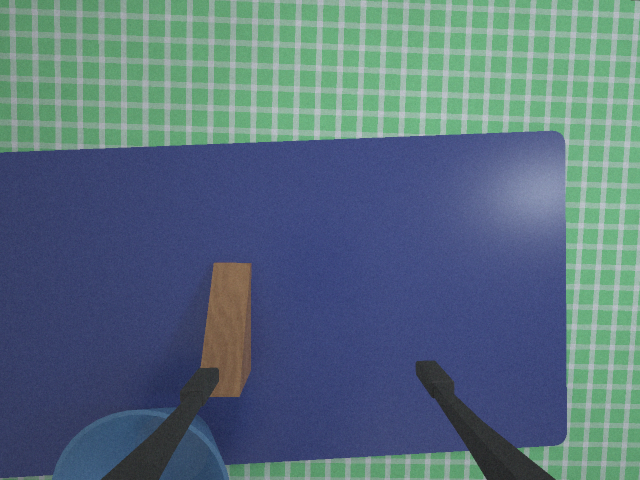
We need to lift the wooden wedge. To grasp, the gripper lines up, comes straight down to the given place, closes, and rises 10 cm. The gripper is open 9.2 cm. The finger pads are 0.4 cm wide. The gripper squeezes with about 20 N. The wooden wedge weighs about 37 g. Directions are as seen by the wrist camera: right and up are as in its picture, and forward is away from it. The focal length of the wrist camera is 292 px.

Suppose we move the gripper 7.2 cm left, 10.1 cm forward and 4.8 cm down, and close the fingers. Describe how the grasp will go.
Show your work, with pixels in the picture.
Open fingertips: [173, 376] and [287, 372]
Their height above the table: 1.6 cm
Way in: clear.
The fingers overlap it by 2.3 cm from their tips.
Width at the pads: 3.0 cm
Once gripped, the pads press on it head-on.
Weight: about 37 g
Center of mass: [228, 338], 2.9 cm horizontally from the middle of where it's gripped
The pads can hold that.
Answer: It's held firmly, and lifts cleanly.

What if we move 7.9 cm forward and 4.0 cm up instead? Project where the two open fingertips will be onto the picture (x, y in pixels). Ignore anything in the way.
[256, 271] and [380, 267]

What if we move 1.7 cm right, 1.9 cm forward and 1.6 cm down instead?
[264, 387] and [436, 381]
